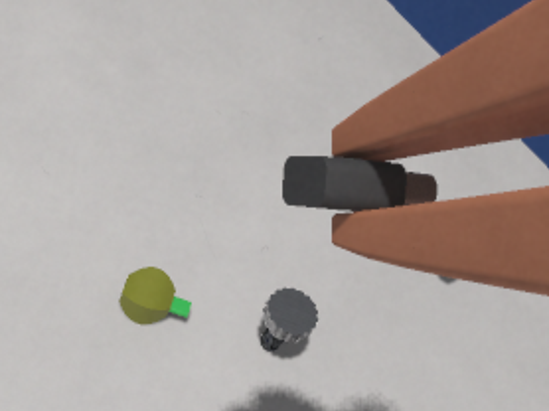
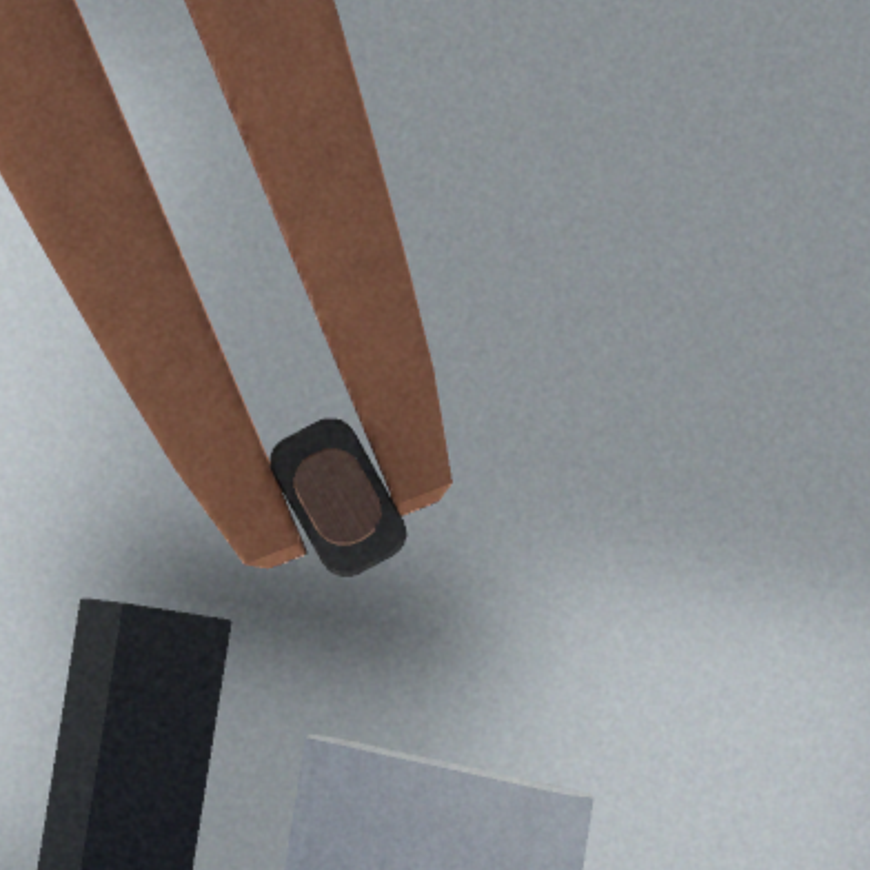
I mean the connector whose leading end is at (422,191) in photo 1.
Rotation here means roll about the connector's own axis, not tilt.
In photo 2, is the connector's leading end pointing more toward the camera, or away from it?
Toward

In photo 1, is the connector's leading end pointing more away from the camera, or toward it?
Away

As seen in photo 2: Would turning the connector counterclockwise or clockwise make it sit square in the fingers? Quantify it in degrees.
Clockwise, 6°
